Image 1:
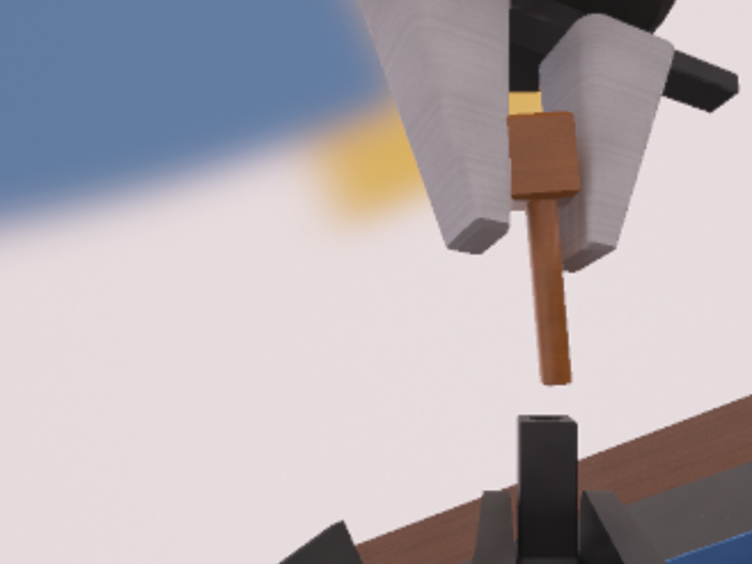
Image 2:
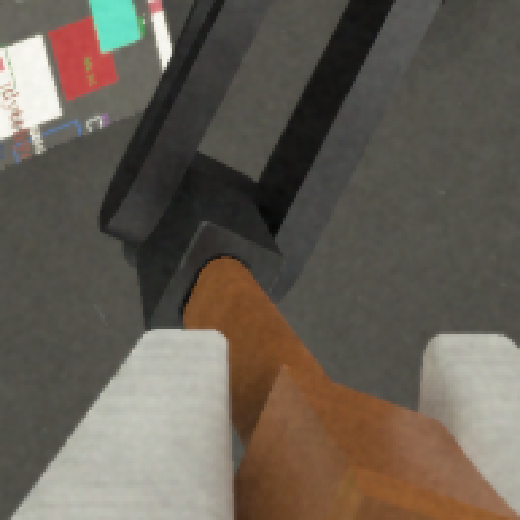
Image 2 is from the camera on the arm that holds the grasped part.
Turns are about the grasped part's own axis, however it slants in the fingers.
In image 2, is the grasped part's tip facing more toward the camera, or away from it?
Away
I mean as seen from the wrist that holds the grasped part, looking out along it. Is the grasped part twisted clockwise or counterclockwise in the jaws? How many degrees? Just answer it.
Clockwise, 23°
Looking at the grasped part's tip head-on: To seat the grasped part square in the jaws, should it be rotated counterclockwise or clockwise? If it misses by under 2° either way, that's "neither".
Clockwise
